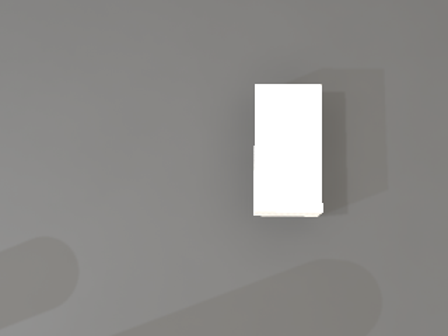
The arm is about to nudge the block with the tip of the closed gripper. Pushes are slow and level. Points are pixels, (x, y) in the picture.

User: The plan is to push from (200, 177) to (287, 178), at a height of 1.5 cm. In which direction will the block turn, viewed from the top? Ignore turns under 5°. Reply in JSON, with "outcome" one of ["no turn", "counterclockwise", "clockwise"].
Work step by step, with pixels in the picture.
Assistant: In the picture, it goes mostly right.
The center of mass is at (286, 150).
The push's line passes below the center of mass.
Pushing right, below the center of mass, turns it counterclockwise.
Answer: {"outcome": "counterclockwise"}
